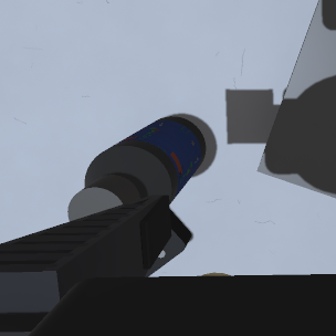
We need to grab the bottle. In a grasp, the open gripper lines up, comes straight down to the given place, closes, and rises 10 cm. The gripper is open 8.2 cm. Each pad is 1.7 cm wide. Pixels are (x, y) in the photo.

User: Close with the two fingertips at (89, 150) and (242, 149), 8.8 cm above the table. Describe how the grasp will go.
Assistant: A finger catches its edge, and pushes it aside.
